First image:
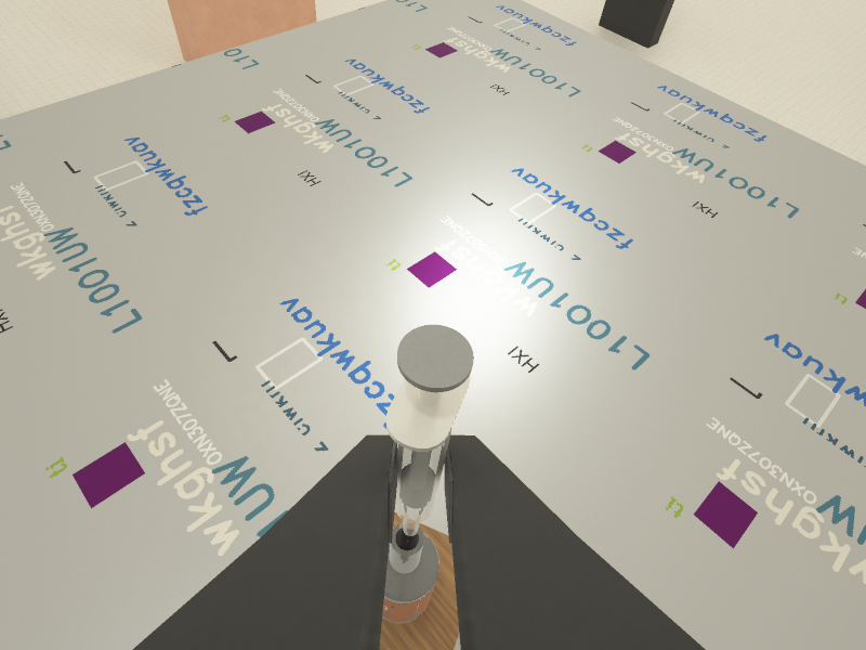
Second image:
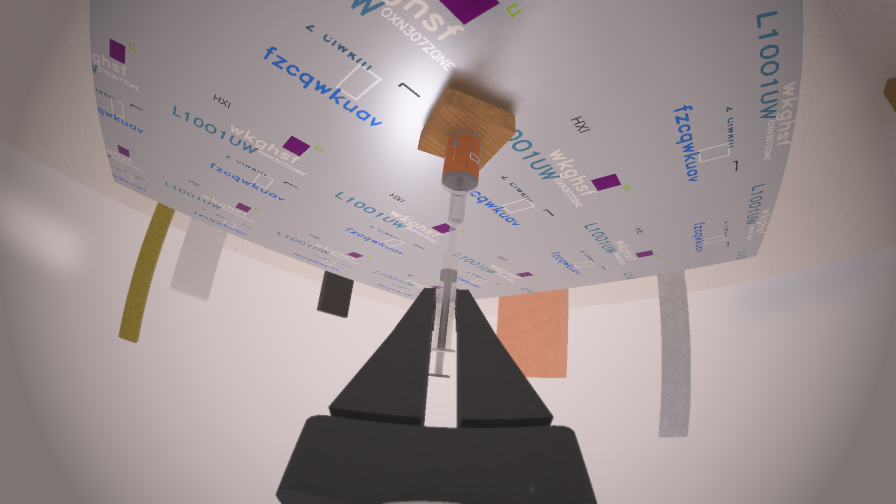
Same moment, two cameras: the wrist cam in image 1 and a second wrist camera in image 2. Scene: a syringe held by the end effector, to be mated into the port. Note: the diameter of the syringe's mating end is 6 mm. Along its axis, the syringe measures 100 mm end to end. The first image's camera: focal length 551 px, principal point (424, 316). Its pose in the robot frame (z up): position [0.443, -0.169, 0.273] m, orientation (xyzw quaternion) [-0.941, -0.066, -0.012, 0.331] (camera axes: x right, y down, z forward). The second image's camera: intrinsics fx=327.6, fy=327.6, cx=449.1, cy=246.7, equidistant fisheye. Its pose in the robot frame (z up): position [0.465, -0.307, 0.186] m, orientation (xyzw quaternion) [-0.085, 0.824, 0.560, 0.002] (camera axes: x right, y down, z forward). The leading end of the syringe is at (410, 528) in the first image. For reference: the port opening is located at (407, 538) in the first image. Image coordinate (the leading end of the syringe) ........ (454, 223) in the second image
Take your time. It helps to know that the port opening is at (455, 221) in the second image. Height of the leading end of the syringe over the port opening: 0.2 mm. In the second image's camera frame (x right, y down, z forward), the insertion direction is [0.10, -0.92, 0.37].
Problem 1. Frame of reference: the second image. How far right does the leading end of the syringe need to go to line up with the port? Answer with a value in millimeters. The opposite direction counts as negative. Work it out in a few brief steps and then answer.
Tip at (454, 223), port at (455, 221)
Gap along the axis ≈ 0.2 mm
Pushed straight in, it lands at (454, 222)
Its miss has a component of 1.5 px left
Scale that way ≈ 1.5 px/mm
Offset = 1.5 / 1.5 = 1.0 mm
So: 1.0
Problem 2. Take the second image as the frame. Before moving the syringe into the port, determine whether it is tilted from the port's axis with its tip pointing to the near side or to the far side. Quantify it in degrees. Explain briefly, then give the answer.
If it were straight, the syringe would be seen about 64° from end-on
It's seen about 64° from end-on
Its rear end leans 64 - 64 = 0°
So: 0 degrees
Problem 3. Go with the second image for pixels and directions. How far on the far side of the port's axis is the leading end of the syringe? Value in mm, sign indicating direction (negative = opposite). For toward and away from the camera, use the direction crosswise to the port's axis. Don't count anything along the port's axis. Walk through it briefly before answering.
The second image: tip at (454, 223), port at (455, 221)
The first image: tip at (410, 528), port at (407, 538)
Let g be the gap along the axis, d the offset away from the second image's camera, and s the offset to the right in the second image
s ≈ -1.0 mm
In the second image it looks 1.4 mm out along the axis: 0.89 g + 0.45 d = 1.4
In the first image it looks 2.9 mm out along the axis: 0.29 g + 0.95 d - 0.1 s = 2.9
Solving: g = 0.1 mm, d = 2.9 mm
So: 2.9
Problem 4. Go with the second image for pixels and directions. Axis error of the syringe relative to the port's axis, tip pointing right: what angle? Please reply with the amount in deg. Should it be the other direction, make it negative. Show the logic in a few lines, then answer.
Tip at (454, 223)
50 mm back along its center line: (446, 295)
If it were straight, that would be at (446, 295)
The difference has a component of 0.0 px right
At about 1.62 px/mm, that's 0.0 / 1.62 = 0.0 mm
Its rear end leans asin(0.0 / 50) = 0° that way
So: 0
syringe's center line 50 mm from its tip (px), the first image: (419, 466)
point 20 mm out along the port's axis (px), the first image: (409, 517)
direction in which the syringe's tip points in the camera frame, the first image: [-0.07, 0.62, 0.78]
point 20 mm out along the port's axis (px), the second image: (453, 248)
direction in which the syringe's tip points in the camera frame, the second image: [0.10, -0.92, 0.37]
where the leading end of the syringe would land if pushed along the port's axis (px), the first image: (410, 529)
